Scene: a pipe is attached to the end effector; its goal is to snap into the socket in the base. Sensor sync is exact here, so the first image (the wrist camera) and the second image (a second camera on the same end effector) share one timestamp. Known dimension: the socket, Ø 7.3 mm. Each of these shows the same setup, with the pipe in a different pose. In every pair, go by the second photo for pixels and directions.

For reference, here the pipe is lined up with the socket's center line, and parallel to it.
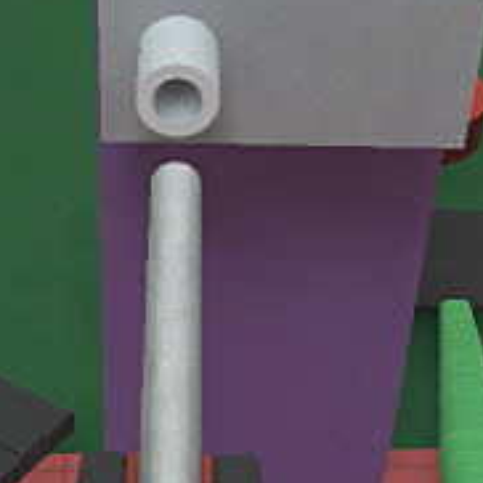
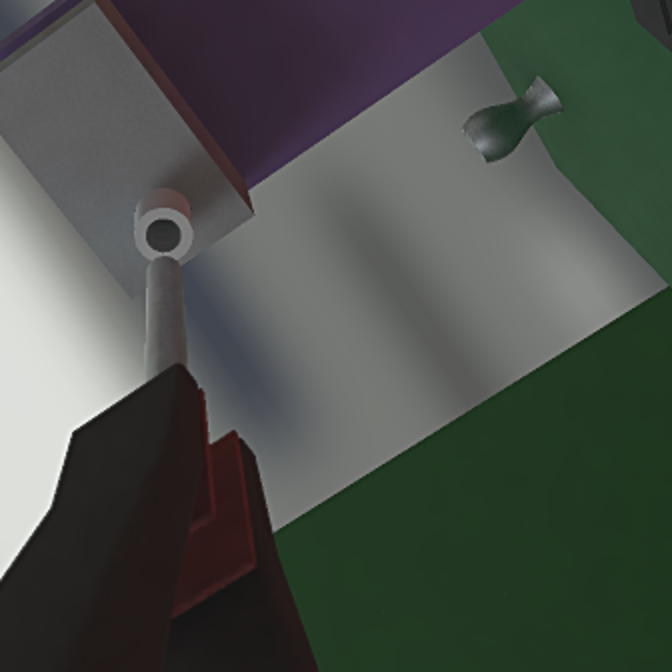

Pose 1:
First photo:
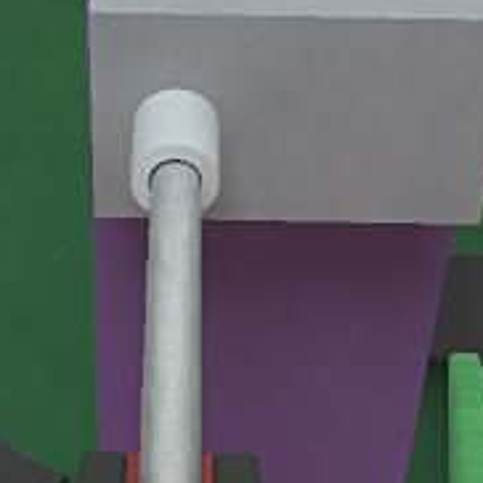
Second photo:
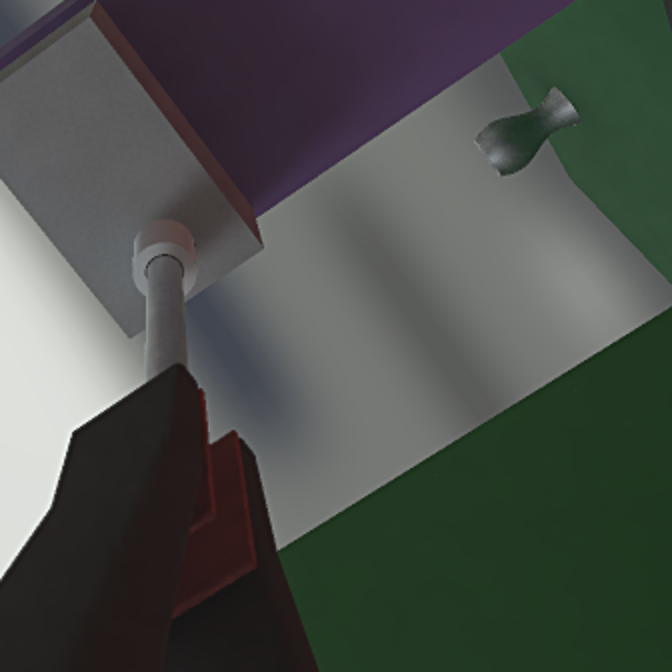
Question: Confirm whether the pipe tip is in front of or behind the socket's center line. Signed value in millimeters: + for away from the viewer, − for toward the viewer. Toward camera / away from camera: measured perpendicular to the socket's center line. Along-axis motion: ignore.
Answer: -0.1
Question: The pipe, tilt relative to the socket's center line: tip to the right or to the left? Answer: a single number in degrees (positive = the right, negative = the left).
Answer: 0

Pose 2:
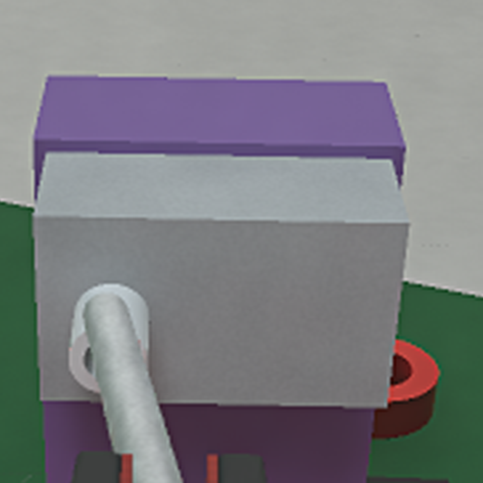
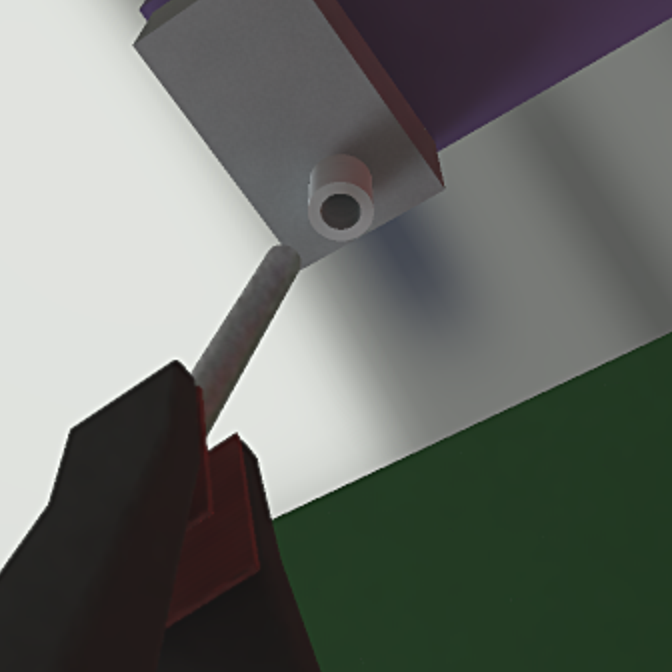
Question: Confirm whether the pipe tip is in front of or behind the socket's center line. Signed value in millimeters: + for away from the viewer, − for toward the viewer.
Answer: 7.0
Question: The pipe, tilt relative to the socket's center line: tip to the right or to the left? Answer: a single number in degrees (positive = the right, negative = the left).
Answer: 11

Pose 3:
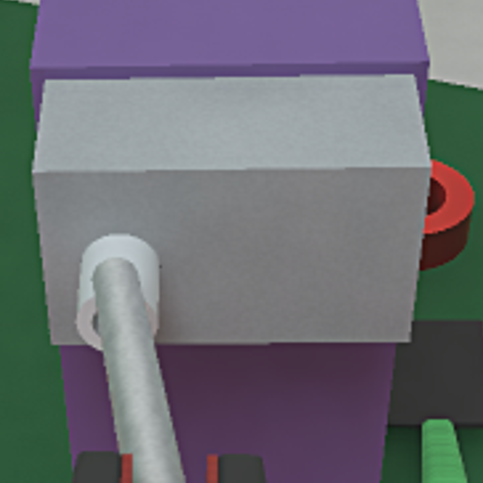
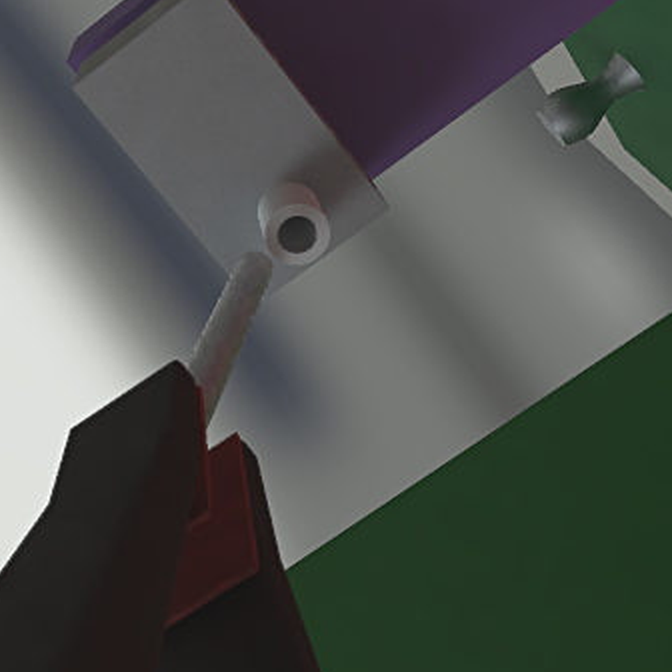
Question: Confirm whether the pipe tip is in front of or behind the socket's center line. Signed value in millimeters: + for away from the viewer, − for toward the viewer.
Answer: 3.1
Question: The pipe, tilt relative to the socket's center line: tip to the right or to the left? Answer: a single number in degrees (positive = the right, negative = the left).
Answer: 16

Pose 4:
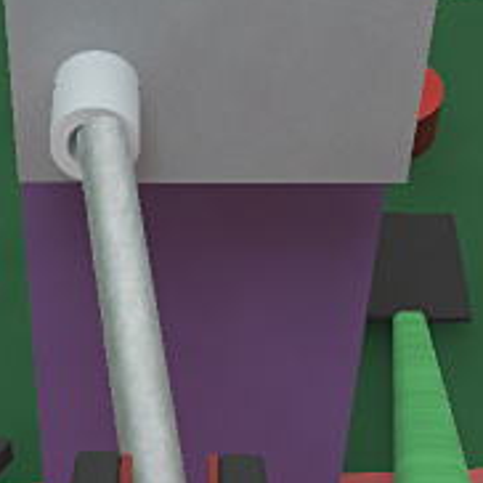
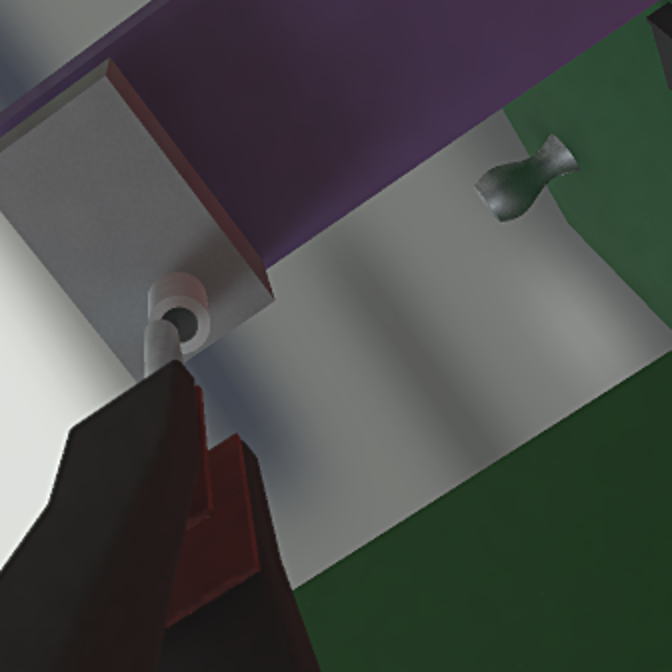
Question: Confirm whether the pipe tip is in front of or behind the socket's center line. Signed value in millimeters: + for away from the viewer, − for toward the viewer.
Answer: 1.0
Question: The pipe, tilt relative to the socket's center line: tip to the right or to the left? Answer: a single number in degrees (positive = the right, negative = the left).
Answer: -1

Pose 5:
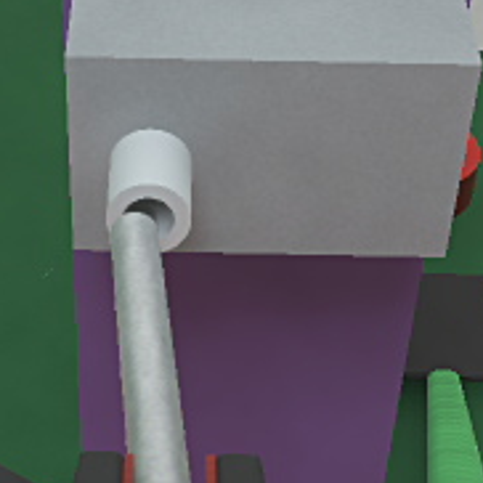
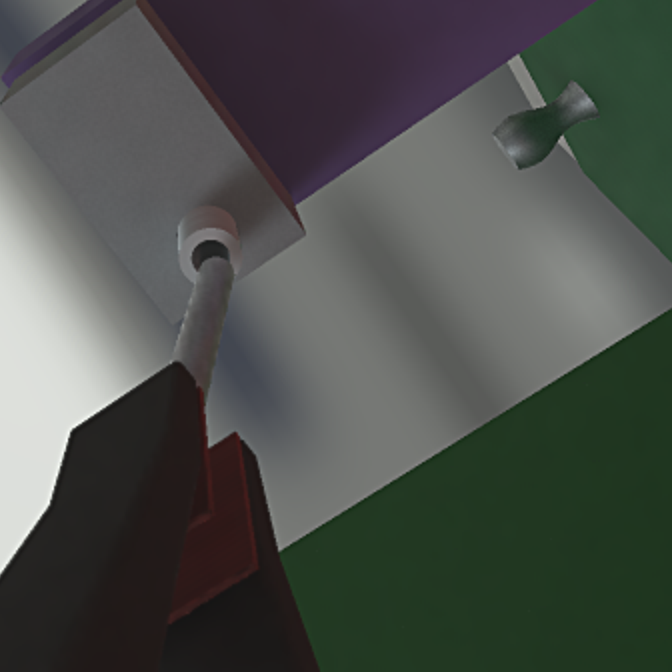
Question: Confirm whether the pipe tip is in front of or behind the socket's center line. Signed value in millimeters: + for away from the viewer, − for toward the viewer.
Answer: 1.8
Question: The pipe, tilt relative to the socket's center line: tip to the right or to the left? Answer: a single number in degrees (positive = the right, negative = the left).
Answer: 9
